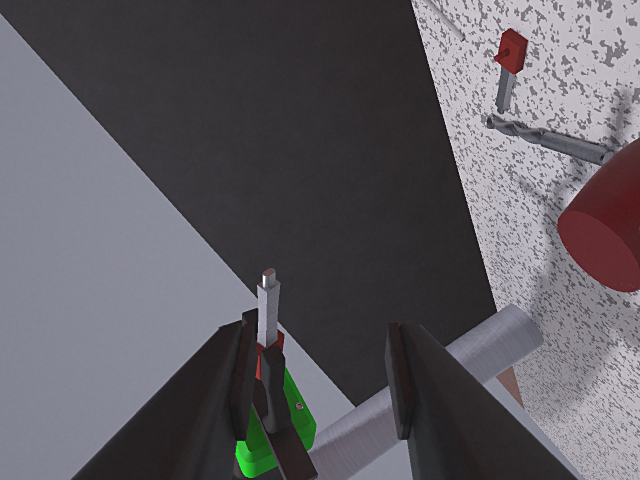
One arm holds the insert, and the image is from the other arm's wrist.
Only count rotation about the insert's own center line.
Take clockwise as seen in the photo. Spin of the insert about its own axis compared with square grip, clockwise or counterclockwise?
counterclockwise
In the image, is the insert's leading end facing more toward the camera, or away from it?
toward
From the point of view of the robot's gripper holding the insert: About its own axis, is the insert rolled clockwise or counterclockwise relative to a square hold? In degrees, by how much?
clockwise, 21°
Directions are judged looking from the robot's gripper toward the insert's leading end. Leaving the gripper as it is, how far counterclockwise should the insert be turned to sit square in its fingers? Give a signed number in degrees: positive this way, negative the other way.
21
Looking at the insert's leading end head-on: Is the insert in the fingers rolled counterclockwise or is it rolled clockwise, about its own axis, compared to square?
counterclockwise
